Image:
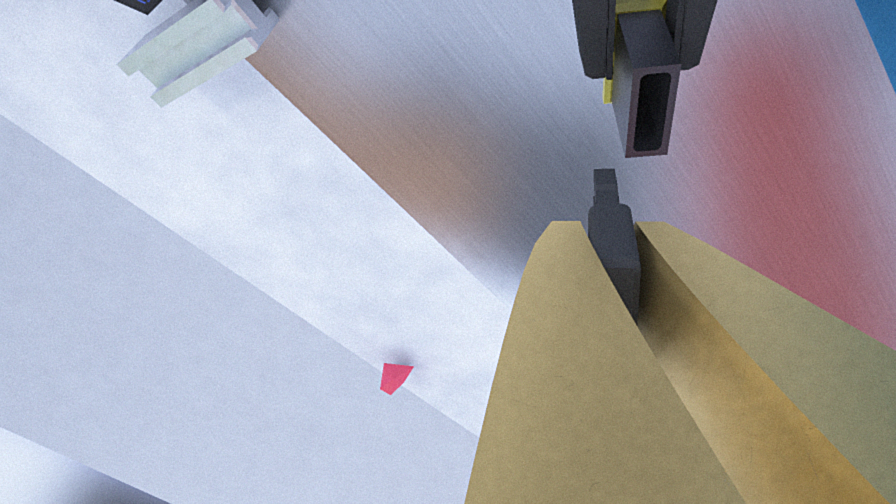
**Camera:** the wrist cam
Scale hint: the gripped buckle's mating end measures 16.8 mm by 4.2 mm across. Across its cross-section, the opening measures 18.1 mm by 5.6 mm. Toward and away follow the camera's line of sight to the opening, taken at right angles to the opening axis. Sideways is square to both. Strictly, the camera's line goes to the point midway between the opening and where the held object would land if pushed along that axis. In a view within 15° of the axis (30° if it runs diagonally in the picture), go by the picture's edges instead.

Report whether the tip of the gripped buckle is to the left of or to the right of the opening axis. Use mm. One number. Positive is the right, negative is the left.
-13
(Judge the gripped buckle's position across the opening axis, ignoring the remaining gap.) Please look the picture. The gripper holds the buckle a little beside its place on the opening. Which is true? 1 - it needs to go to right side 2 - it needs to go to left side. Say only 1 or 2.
1
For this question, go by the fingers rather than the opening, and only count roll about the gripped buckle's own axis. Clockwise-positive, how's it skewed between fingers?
-5°
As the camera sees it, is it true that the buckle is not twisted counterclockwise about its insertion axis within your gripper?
No
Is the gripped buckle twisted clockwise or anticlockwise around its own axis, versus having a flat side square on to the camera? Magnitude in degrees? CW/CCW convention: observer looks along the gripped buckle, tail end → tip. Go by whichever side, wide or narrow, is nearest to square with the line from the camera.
Clockwise, 6°
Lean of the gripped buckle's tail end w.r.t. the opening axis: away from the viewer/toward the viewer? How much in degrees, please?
Toward, 17°
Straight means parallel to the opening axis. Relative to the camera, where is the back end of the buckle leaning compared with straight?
Toward the camera
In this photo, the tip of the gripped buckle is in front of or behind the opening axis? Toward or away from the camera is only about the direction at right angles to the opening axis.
Behind
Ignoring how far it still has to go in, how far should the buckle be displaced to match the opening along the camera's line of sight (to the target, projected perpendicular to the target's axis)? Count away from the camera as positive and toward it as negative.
-13 mm
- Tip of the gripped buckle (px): (603, 202)
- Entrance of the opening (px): (651, 114)
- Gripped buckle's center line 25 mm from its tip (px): (609, 270)
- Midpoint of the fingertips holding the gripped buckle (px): (602, 262)
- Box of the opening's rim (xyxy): [633, 72, 671, 151]
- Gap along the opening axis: 7 mm
